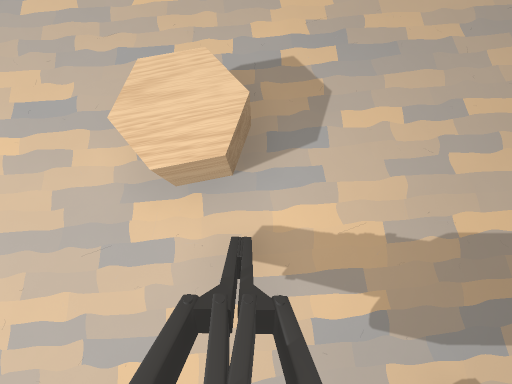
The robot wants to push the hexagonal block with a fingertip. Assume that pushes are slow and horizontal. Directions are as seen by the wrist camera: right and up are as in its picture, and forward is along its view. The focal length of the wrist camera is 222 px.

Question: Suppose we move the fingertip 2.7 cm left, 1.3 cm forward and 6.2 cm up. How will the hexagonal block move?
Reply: It slides along with almost no turn.

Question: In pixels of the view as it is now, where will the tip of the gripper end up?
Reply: (206, 159)

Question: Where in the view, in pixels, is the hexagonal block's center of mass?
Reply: (189, 122)

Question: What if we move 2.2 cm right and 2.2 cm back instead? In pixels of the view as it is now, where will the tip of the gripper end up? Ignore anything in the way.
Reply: (277, 256)
